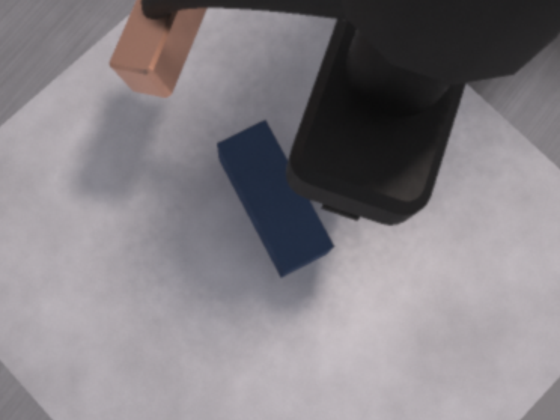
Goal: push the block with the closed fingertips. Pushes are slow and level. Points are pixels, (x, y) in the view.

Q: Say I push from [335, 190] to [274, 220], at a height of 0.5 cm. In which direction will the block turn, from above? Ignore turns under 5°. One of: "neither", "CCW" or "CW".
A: CW
